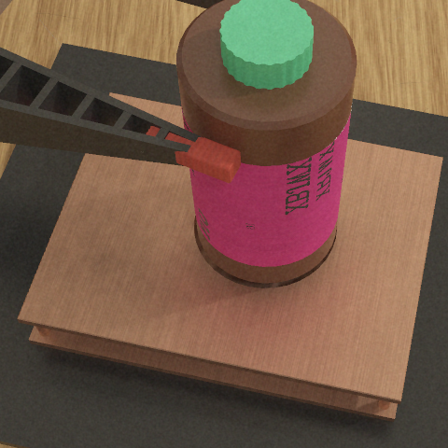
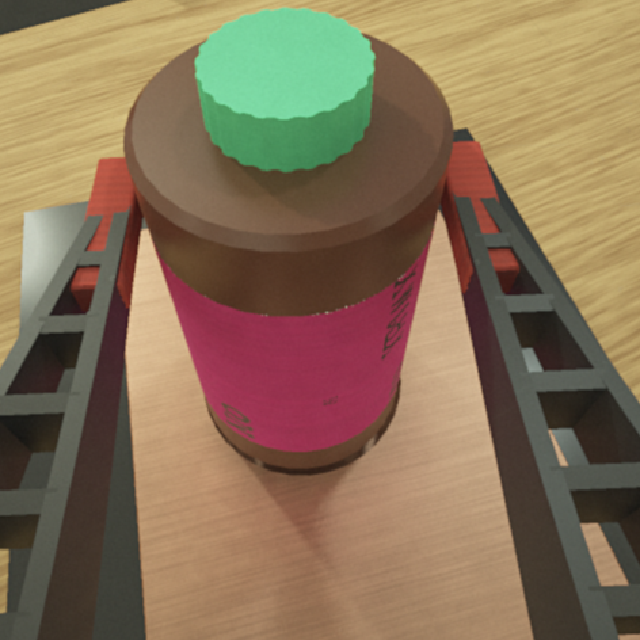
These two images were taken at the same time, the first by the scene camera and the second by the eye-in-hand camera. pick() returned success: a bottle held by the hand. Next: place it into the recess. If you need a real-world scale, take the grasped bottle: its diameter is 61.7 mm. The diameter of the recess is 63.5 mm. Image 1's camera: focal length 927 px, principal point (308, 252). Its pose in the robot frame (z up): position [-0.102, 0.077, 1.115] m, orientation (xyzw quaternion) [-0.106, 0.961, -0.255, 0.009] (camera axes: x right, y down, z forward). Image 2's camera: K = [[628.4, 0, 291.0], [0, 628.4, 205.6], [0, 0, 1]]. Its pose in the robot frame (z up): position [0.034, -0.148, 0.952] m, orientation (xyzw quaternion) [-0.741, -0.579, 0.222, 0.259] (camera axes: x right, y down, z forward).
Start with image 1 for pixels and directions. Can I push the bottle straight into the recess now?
Yes. It's lined up and straight, so push it straight in.

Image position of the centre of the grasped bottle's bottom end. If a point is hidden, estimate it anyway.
(267, 223)

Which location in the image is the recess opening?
(265, 224)

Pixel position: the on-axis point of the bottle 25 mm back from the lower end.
(267, 192)

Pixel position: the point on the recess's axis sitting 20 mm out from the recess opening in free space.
(265, 200)

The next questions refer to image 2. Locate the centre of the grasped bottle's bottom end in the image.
(299, 371)

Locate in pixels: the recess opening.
(301, 372)

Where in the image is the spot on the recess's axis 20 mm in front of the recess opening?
(300, 343)

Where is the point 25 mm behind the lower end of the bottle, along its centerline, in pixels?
(298, 333)

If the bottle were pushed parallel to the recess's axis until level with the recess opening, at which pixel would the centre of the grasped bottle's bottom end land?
(299, 371)

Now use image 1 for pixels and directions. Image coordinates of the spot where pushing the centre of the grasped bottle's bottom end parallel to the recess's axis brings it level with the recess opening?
(267, 224)
